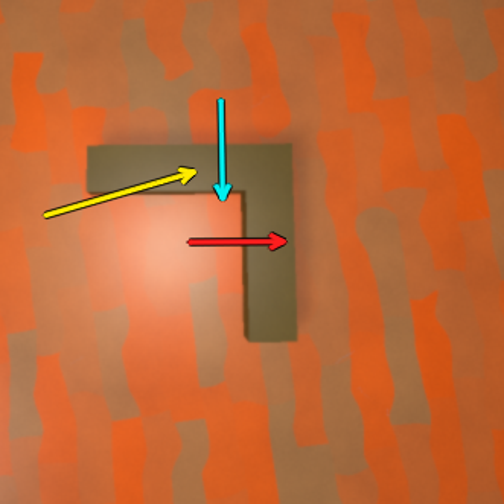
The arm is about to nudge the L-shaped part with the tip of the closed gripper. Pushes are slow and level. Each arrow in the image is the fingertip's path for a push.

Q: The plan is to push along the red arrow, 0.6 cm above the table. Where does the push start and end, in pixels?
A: From [190, 242] to [283, 241]

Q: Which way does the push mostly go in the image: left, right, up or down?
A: right

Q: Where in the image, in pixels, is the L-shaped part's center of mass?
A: [221, 209]

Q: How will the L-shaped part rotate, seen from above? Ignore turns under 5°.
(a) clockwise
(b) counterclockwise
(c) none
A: b
